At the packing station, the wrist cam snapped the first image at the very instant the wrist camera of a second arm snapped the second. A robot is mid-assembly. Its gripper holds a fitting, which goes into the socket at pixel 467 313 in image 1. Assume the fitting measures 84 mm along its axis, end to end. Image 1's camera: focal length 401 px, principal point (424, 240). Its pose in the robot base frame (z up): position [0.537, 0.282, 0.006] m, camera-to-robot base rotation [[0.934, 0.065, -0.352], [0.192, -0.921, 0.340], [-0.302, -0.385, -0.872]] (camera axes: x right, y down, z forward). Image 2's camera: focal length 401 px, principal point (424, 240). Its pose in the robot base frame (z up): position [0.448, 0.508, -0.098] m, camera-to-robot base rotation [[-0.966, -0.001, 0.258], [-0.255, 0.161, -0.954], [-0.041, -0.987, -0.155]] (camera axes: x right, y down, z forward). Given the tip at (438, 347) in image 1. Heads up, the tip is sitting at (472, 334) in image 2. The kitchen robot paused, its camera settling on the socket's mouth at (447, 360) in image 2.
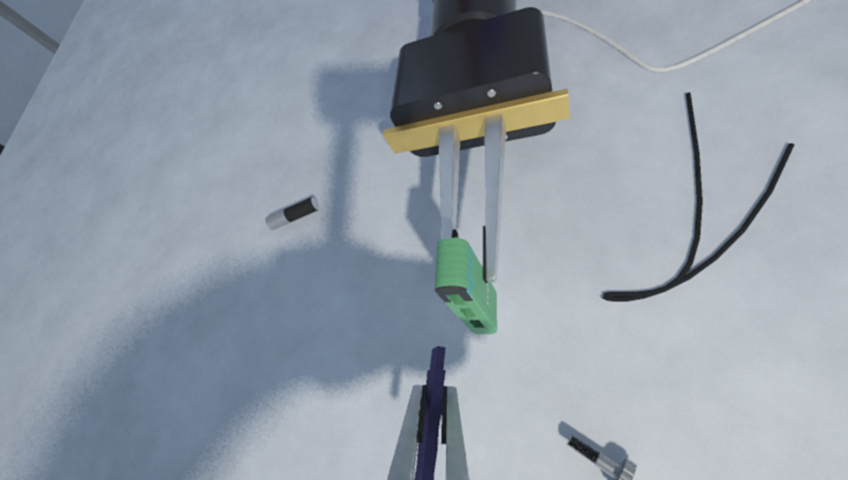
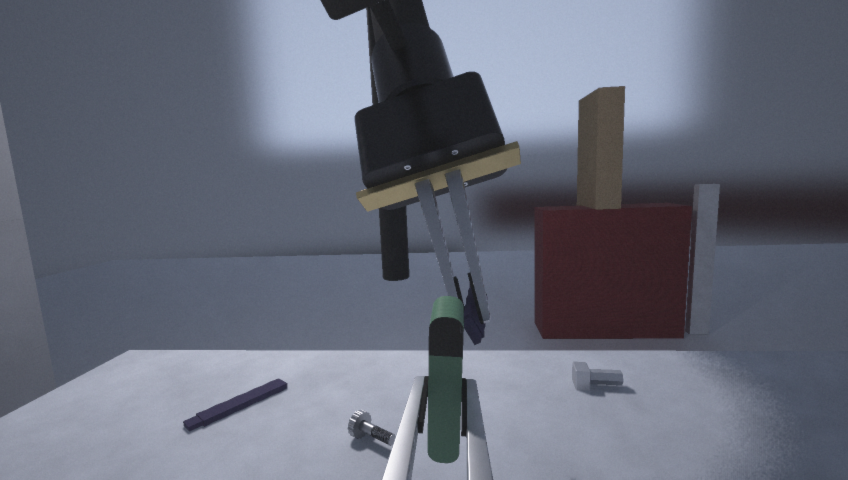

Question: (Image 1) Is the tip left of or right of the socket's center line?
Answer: Left

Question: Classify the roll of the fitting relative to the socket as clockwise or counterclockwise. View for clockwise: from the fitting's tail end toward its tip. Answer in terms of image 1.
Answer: Clockwise

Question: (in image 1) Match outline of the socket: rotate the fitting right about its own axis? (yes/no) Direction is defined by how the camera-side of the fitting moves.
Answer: No

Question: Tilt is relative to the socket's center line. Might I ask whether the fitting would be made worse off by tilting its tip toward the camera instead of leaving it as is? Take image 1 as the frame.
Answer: Yes

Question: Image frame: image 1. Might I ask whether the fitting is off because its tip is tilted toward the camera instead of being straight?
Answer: Yes

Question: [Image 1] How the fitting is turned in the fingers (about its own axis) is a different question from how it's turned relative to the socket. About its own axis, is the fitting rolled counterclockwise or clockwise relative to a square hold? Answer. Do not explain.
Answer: Clockwise

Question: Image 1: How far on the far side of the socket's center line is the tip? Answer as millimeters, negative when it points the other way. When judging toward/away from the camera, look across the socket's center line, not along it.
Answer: -1

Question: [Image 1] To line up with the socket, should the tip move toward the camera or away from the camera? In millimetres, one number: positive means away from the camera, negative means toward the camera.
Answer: 1

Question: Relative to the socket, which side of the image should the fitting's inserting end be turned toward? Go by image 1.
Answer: Left

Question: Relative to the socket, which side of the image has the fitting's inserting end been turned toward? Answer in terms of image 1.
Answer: Right

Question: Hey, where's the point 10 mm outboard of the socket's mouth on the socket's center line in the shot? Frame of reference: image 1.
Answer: (467, 332)

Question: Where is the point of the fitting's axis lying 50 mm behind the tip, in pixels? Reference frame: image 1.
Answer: (425, 466)

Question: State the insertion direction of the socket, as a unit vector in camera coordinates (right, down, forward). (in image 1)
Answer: [0.07, -0.88, 0.47]

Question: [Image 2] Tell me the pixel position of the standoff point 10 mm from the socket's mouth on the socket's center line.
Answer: (448, 350)

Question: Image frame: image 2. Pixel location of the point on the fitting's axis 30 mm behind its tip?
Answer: (475, 314)

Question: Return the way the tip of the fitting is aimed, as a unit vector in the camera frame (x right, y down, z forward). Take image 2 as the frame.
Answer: [-0.18, 0.19, -0.96]

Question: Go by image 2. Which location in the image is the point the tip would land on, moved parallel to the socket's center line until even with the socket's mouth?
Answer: (472, 352)

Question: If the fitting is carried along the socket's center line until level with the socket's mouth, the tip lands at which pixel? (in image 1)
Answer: (440, 310)
